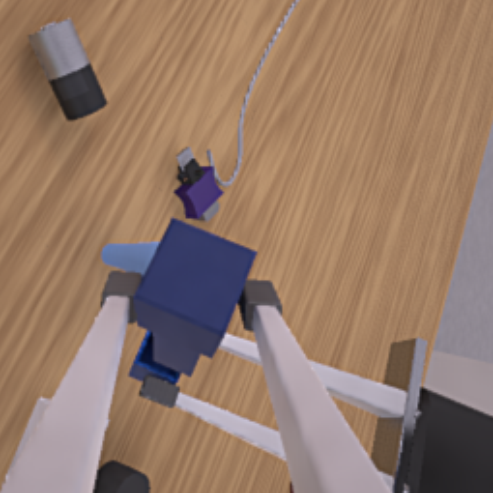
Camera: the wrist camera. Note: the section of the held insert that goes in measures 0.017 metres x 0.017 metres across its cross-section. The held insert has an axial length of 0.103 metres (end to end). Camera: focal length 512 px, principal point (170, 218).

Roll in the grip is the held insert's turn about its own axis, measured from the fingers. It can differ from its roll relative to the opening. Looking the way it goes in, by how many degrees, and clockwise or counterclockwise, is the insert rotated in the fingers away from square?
It's rotated 20° clockwise away from square.
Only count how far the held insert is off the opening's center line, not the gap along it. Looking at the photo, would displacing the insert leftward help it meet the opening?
Yes
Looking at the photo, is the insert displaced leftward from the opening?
No
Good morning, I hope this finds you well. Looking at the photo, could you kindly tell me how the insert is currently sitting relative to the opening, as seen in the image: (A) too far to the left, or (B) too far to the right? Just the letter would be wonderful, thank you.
B
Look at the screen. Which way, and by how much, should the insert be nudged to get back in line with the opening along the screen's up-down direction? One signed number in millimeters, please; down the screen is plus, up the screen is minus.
-1.8 mm
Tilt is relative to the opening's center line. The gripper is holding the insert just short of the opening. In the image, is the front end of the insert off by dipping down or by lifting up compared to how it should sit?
down
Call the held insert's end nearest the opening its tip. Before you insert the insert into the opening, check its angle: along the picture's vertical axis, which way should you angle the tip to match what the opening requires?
Up
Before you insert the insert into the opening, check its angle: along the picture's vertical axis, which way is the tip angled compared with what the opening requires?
Down
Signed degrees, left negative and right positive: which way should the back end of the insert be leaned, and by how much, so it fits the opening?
+5°
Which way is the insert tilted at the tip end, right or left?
Right
